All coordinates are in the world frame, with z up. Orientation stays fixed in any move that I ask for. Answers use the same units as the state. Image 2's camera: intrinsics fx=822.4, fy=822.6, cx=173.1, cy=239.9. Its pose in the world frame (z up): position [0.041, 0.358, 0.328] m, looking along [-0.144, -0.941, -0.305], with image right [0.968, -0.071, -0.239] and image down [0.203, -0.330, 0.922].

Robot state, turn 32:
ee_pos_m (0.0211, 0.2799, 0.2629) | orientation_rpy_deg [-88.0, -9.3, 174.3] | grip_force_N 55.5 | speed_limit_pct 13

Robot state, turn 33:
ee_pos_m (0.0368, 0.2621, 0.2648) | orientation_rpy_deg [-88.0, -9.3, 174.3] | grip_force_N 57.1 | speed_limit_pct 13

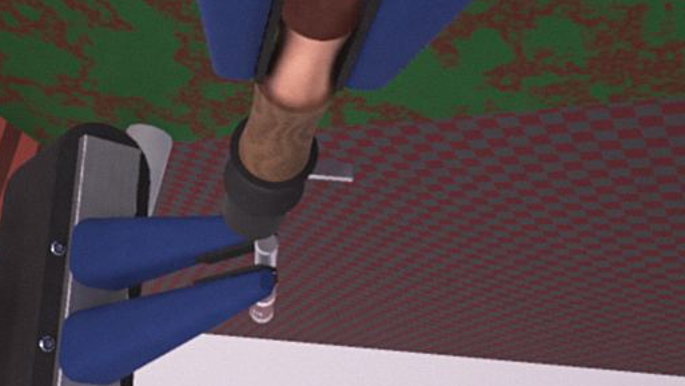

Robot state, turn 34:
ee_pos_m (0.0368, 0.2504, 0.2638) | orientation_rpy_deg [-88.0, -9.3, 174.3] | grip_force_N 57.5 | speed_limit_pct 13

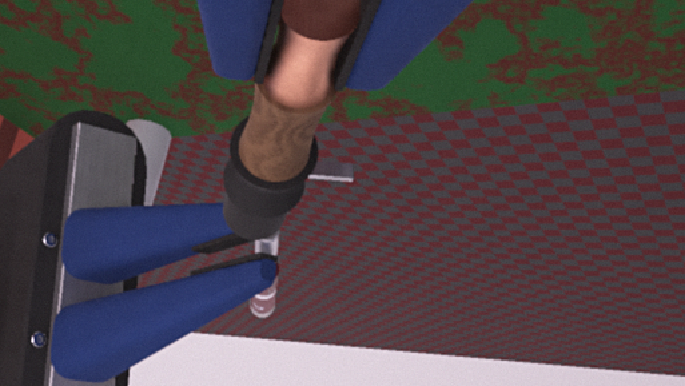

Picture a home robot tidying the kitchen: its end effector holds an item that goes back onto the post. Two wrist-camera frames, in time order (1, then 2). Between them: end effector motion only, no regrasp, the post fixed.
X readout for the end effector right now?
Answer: 0.0368
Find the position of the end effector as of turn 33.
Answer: (0.0368, 0.2621, 0.2648)
